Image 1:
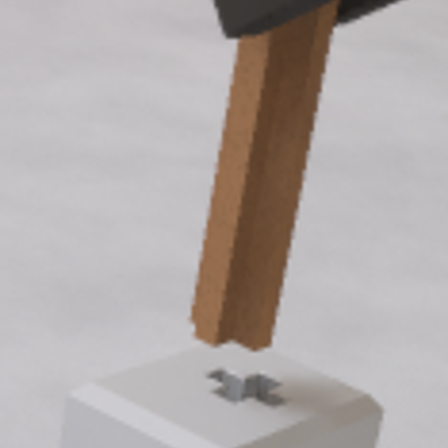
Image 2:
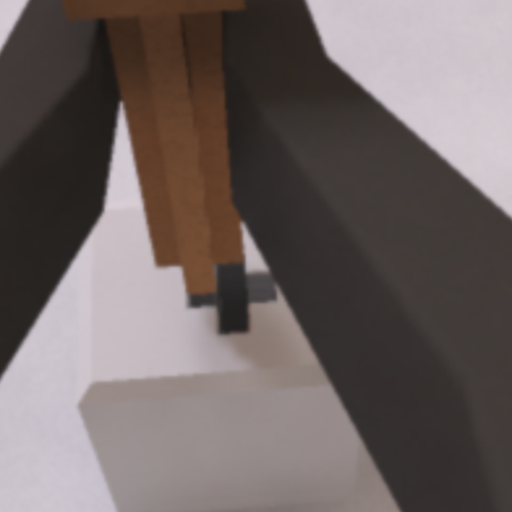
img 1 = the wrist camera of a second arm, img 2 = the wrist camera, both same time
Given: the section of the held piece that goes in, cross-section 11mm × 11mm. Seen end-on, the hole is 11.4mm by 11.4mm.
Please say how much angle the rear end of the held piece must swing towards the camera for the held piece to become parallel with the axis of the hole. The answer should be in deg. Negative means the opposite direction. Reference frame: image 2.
0.0
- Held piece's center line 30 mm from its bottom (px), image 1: [271, 110]
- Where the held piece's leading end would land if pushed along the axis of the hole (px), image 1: [220, 387]

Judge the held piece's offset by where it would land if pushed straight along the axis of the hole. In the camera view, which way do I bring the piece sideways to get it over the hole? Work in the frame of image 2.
To the right

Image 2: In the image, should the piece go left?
No
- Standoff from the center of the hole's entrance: 7.7 mm
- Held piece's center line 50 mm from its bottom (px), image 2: [168, 35]
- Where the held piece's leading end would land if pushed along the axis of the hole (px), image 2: [203, 276]
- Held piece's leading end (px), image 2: [199, 251]
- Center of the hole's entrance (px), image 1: [247, 387]
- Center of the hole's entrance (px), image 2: [231, 289]
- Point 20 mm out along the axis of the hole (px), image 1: [275, 246]

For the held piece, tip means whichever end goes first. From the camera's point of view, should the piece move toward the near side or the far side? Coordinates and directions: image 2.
Toward the near side.
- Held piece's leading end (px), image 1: [230, 334]
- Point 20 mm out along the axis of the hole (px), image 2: [224, 220]
